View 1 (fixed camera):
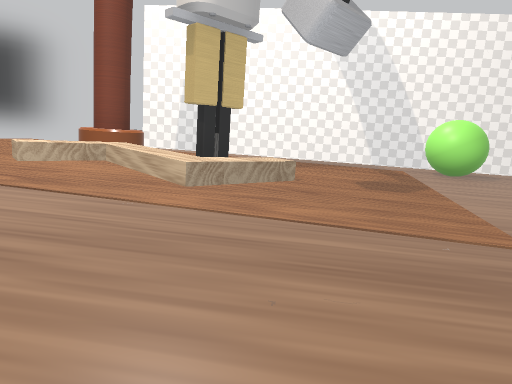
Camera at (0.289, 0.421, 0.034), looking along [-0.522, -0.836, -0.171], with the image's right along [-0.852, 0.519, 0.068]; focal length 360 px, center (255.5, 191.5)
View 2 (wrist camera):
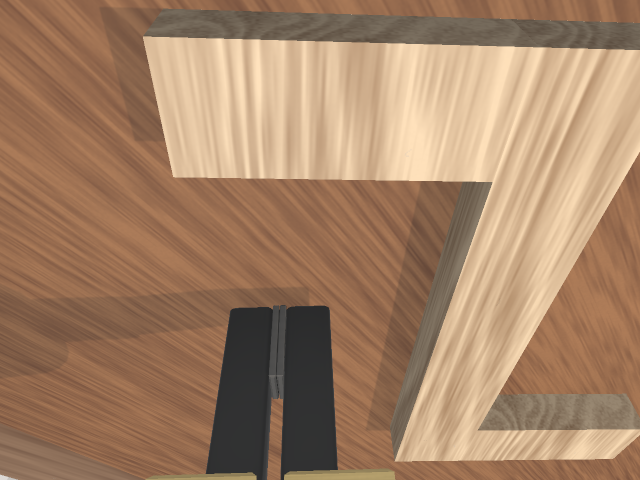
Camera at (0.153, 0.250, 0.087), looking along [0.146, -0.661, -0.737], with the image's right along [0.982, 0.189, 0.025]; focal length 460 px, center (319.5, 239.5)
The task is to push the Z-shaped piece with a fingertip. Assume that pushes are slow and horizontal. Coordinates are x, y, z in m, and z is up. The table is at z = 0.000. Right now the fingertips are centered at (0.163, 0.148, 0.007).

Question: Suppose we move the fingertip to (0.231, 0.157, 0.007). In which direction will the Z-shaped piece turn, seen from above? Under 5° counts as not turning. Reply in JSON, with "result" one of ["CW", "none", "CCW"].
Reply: {"result": "none"}

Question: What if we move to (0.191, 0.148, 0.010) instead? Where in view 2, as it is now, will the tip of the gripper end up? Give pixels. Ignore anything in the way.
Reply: (378, 337)

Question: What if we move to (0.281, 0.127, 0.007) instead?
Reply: (610, 388)

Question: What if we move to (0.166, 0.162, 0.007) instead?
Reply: (300, 284)

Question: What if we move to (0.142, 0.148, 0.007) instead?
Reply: (205, 309)
